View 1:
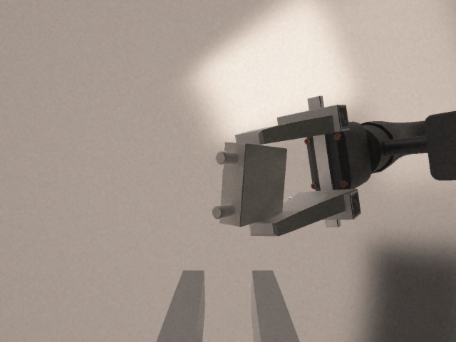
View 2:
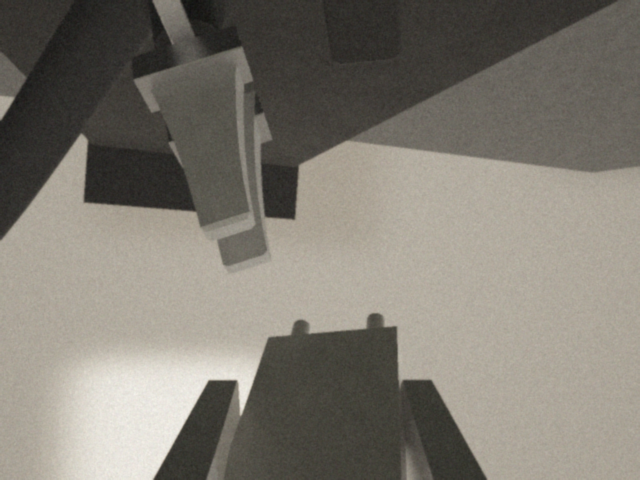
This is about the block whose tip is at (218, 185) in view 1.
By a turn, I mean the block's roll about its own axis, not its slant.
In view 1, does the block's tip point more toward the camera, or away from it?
toward

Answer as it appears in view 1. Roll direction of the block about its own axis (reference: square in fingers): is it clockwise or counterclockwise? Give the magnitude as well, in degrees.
clockwise, 11°
